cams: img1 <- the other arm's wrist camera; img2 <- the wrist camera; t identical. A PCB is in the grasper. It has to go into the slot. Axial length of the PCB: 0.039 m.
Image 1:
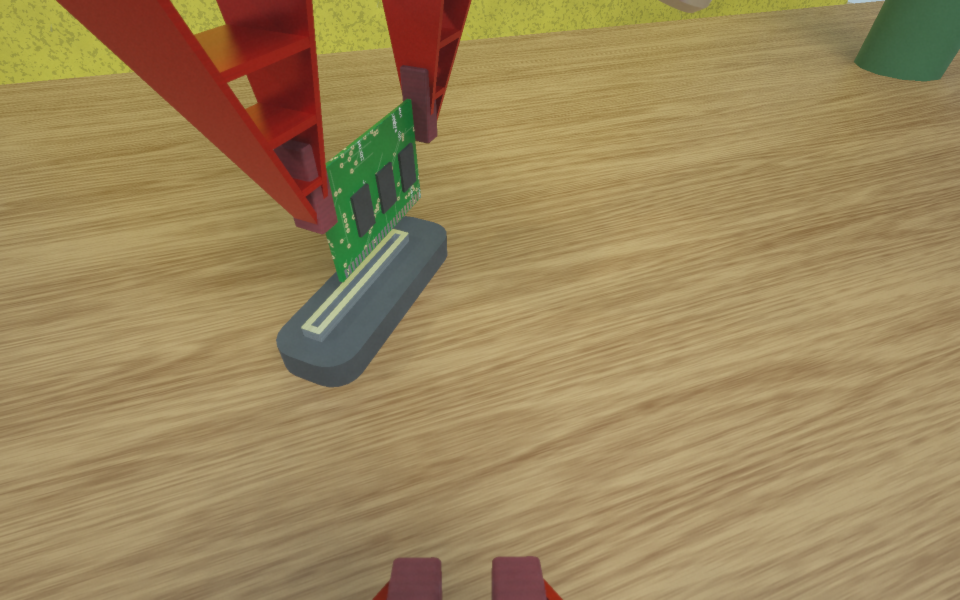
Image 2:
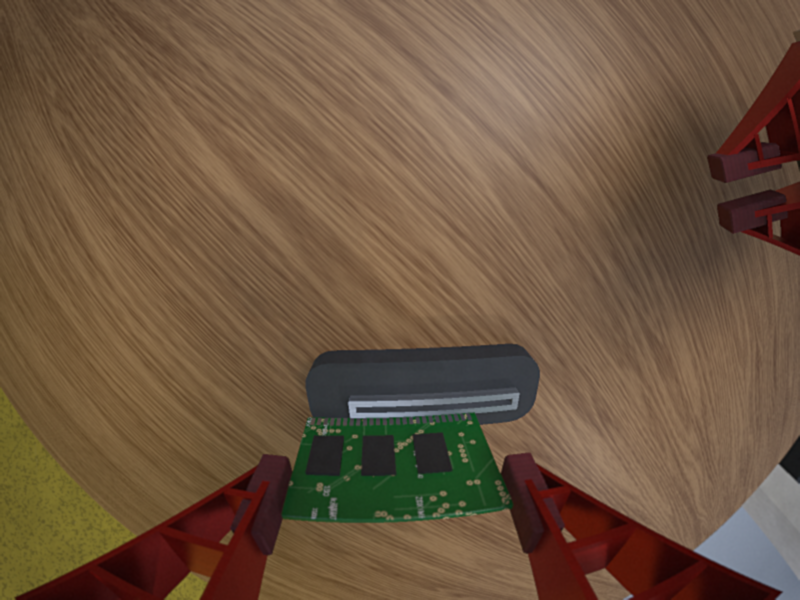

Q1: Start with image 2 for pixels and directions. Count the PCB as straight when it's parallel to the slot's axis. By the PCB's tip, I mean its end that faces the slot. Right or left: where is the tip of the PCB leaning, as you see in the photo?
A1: left
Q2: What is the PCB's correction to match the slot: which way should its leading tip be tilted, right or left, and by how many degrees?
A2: Right, 2.8 degrees
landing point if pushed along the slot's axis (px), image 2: [391, 404]
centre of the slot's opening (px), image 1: [360, 275]
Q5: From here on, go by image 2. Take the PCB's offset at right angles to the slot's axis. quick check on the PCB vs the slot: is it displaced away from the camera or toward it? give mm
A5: toward the camera, 3 mm
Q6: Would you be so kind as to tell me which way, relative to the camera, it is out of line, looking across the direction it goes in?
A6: Toward the camera
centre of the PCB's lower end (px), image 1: [384, 235]
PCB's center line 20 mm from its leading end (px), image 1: [375, 187]
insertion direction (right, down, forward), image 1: [-0.01, 0.72, 0.69]
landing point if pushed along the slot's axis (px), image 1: [386, 252]
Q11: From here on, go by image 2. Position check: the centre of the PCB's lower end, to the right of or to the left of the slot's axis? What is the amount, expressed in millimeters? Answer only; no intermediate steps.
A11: 14 mm left
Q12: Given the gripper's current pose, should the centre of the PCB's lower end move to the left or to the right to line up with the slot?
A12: right
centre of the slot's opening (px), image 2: [435, 407]
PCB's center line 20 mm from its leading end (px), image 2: [394, 464]
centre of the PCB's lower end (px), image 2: [391, 418]
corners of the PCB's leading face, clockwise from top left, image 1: [416, 197], [420, 198], [344, 281], [340, 280]
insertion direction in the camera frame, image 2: [-0.01, -0.30, 0.96]
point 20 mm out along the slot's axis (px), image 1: [351, 227]
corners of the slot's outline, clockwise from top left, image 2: [355, 406], [512, 398], [511, 404], [356, 413]
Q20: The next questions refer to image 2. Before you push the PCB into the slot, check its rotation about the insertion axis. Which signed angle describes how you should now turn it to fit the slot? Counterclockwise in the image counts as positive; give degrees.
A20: +1.7°
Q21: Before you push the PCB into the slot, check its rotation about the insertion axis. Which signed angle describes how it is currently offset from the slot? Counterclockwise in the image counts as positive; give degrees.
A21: -1.7°
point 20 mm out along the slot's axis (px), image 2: [443, 447]
